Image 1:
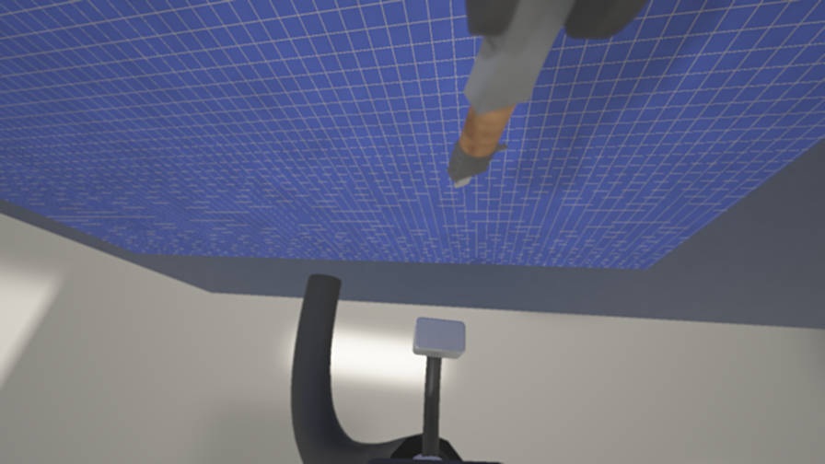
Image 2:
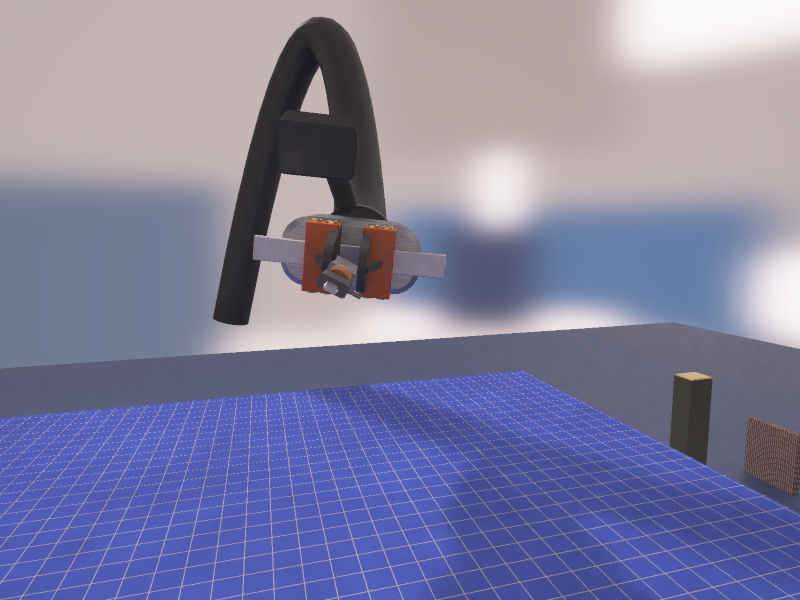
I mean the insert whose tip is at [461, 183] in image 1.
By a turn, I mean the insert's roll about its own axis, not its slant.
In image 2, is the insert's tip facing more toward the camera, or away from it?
Toward
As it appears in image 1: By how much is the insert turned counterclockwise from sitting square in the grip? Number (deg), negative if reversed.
22.3
